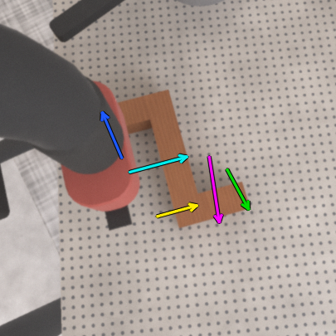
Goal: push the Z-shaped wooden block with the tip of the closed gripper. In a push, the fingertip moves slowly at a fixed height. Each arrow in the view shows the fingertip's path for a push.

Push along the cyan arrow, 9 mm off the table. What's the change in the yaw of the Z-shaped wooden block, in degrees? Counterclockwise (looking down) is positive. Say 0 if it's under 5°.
0
